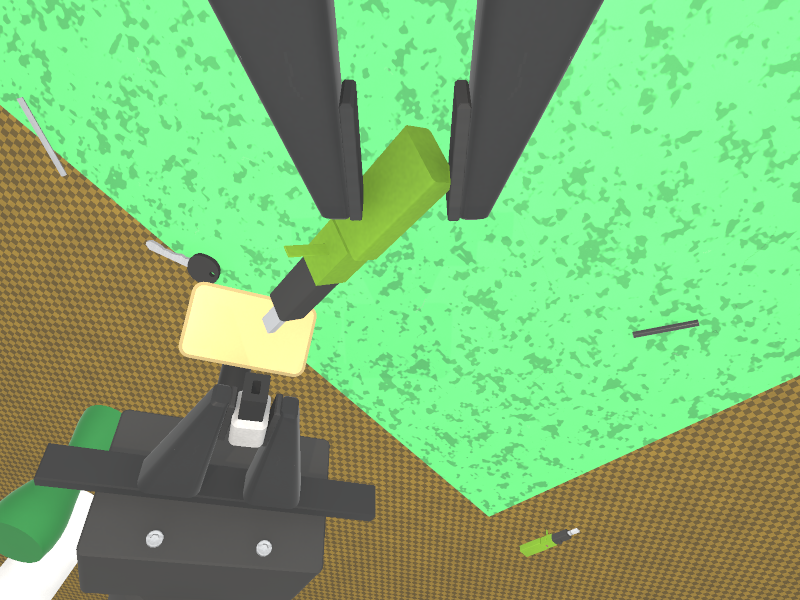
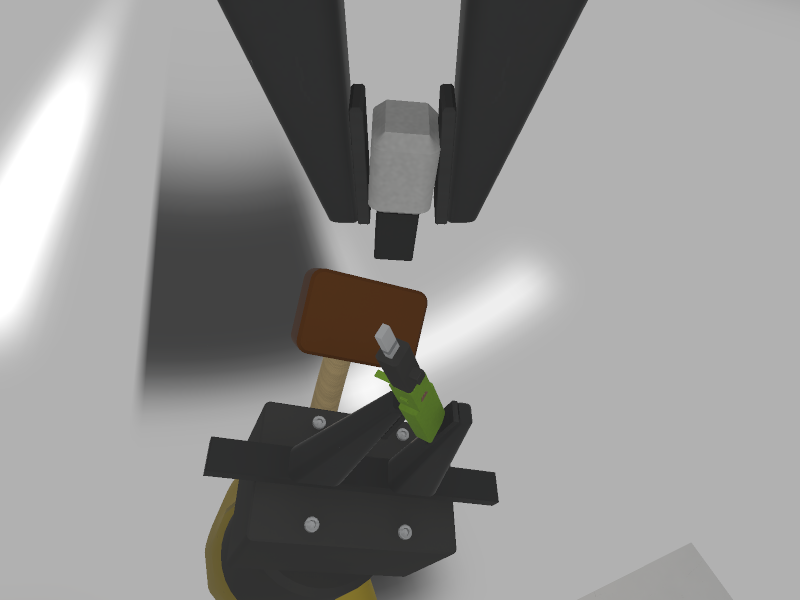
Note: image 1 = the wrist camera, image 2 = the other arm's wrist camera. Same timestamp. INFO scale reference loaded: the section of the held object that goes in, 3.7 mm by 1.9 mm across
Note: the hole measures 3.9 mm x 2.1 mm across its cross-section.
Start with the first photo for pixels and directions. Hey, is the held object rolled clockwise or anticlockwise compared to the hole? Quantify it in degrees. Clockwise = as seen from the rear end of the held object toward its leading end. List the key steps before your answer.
Across its leading end, its midline runs from (265,317) to (271,333)
Matched to the hole, that would run from (269,318) to (267,332)
So it's rolled about 31° anticlockwise
Answer: 31° anticlockwise
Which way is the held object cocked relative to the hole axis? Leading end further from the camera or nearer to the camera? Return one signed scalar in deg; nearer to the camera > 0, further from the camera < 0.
-5
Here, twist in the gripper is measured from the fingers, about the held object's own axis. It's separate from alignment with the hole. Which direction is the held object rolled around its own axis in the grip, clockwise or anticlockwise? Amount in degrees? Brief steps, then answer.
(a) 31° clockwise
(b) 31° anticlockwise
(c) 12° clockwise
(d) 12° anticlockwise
Across its leading end, its midline runs from (265,317) to (271,333)
Square in the fingers, that would run from (269,318) to (267,332)
So it's rolled about 31° anticlockwise
Answer: b
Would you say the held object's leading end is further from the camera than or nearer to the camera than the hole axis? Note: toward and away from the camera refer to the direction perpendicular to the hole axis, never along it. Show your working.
Leading end at (268,325), hole at (256,387)
Gap along the axis ≈ 29.7 mm
Pushed straight in, it lands at (254,396)
Its miss has a component of 9.8 px nearer to the camera
Scale that way ≈ 3.49 px/mm
Offset = 9.8 / 3.49 = 2.8 mm
Answer: nearer
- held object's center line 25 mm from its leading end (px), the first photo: (327,263)
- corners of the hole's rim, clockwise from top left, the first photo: (253,380), (261,381), (259,394), (251,393)
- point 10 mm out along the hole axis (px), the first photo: (260,365)
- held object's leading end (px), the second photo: (382,331)
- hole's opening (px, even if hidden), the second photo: (393,242)
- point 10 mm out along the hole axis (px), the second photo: (389,281)
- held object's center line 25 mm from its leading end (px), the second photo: (408,380)
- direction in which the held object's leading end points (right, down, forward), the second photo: [-0.23, -0.54, -0.81]
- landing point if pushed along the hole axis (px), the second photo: (392,230)
